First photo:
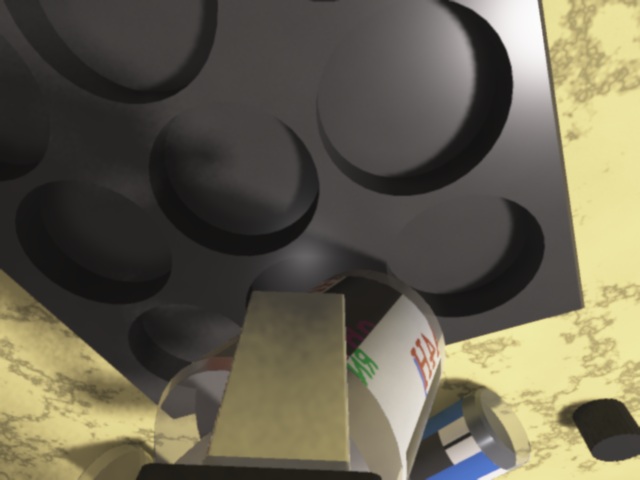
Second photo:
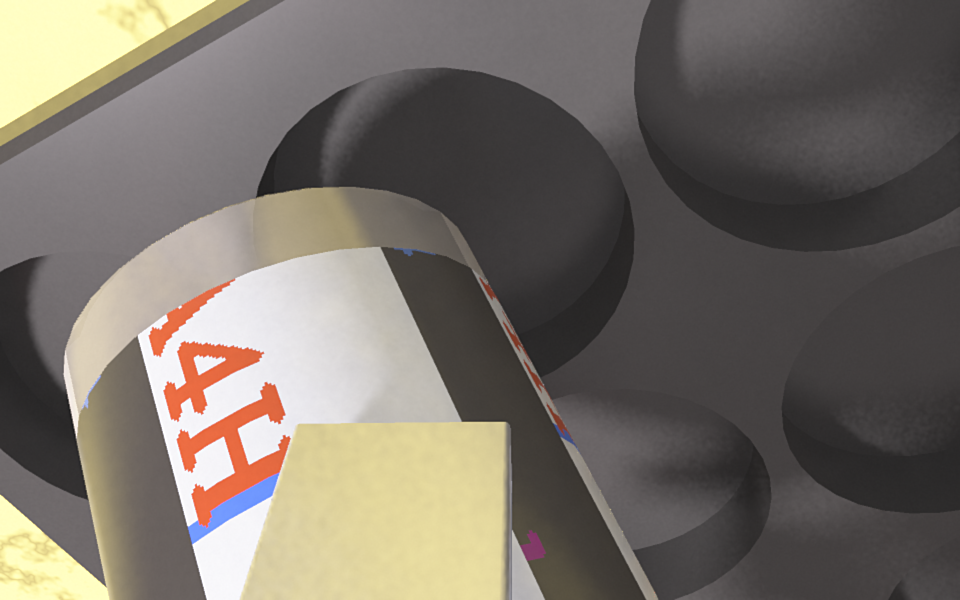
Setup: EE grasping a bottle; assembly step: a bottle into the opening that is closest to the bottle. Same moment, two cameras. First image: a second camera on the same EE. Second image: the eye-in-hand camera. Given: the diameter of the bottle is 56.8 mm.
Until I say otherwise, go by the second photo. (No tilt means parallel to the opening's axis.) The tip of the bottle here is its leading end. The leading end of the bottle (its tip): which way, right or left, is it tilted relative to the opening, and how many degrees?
Left, 30°
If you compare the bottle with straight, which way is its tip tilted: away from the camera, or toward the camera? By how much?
Toward the camera, 14 degrees
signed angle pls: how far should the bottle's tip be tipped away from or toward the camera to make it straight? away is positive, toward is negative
+14°
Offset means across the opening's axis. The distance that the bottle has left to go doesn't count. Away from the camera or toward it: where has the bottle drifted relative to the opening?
Away from it
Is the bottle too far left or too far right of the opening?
left
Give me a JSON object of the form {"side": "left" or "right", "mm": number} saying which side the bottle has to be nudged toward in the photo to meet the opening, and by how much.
{"side": "right", "mm": 20.3}
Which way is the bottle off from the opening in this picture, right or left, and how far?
Left, 20.3 mm
